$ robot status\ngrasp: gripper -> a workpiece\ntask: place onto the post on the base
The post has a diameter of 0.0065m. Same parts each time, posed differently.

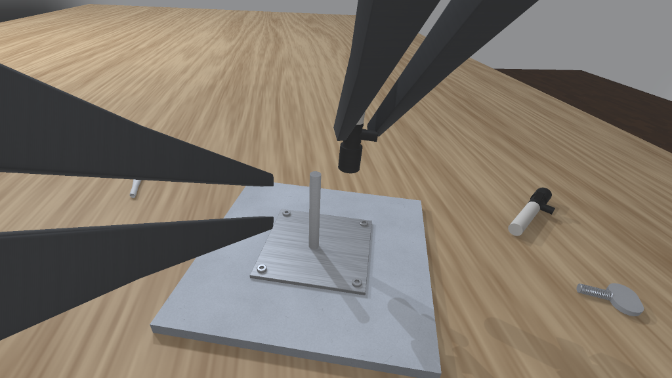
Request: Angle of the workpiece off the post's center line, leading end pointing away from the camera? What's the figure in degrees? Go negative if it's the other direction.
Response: -1
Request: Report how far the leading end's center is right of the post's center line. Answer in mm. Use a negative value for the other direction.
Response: +18.8
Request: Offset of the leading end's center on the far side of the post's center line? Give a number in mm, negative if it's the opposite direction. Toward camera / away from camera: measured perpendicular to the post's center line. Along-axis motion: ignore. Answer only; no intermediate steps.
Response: +8.0

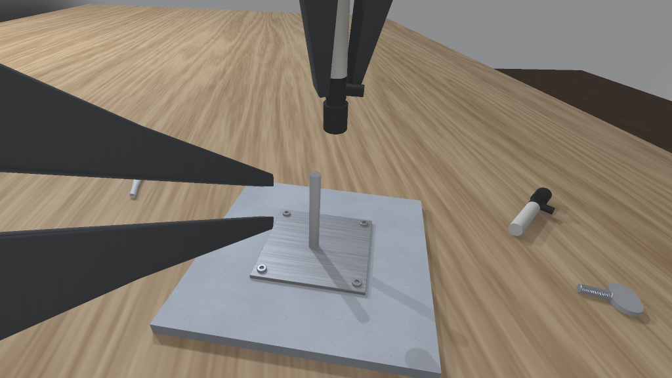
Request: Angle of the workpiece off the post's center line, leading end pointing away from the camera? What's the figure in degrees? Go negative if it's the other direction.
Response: +6
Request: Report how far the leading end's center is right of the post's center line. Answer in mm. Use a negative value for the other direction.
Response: +9.7
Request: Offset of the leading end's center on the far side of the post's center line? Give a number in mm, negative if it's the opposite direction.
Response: +3.1

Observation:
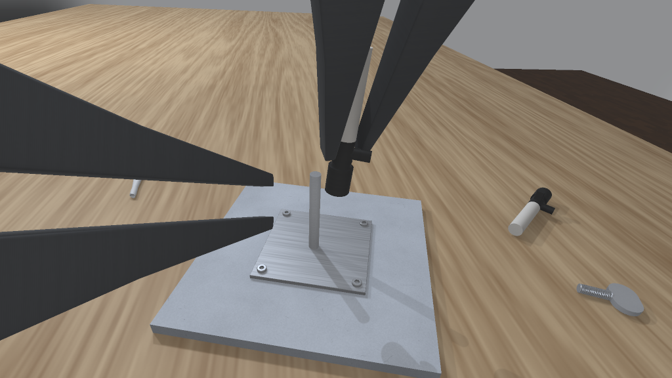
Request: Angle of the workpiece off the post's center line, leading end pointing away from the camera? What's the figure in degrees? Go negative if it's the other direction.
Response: -4
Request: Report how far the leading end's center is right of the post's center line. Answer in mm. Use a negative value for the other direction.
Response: +11.9
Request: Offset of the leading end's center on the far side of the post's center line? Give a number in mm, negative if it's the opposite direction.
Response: -18.1

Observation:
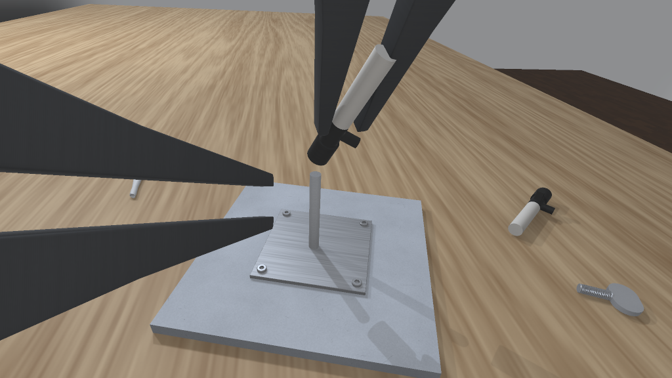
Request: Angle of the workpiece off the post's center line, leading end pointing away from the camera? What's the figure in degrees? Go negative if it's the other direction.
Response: +22
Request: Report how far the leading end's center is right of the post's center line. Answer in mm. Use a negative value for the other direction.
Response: +1.0
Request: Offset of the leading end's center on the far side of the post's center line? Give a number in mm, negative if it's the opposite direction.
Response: +2.7

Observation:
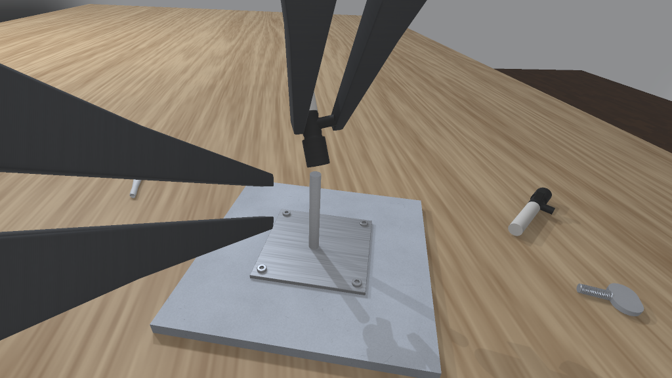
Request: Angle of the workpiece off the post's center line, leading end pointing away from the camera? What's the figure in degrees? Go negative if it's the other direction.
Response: -32
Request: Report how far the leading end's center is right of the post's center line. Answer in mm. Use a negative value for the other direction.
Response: +1.6
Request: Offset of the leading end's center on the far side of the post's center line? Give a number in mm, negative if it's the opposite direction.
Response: -4.5

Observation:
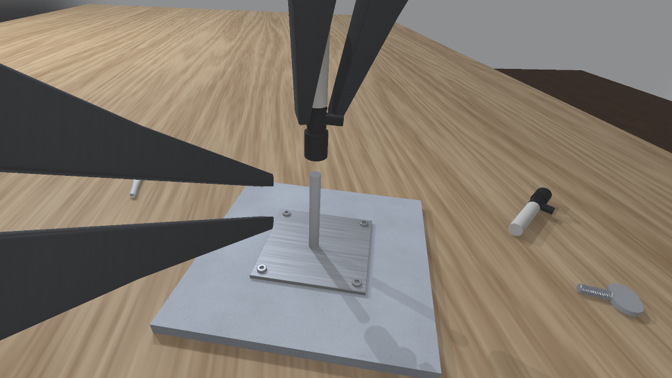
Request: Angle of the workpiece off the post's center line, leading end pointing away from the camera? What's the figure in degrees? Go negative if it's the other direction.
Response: 0
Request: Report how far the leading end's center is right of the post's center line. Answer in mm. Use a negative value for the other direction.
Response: 0.0
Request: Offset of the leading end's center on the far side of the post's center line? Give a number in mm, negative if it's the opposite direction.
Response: 0.0

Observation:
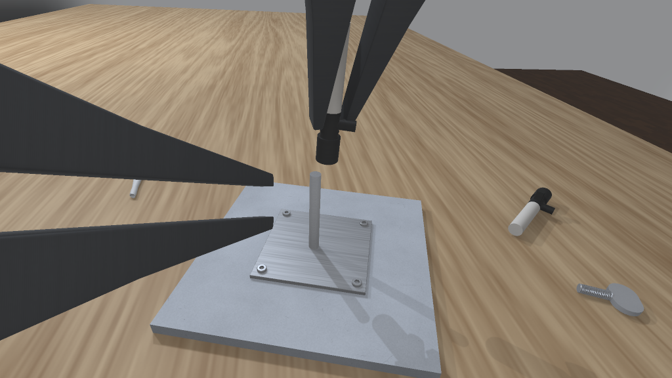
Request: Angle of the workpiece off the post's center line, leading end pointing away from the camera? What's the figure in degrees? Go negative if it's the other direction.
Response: 0
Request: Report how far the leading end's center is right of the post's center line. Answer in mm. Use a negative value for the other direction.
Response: +6.1
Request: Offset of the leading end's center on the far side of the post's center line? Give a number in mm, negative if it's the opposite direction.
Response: +3.3

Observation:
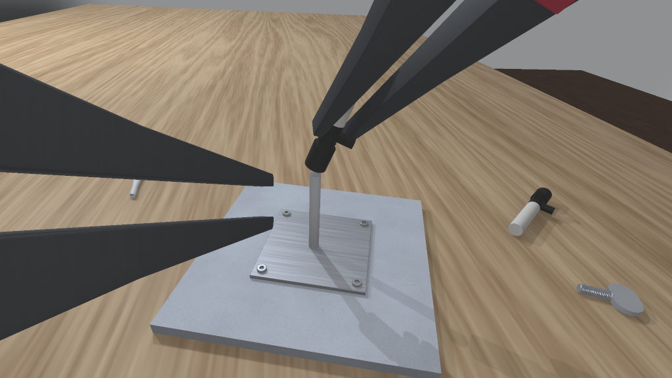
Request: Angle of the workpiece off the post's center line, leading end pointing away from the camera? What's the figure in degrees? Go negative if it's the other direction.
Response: +3
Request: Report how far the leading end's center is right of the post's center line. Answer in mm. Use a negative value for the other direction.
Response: -0.3
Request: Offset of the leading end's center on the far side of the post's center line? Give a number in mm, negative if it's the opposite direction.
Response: +1.2
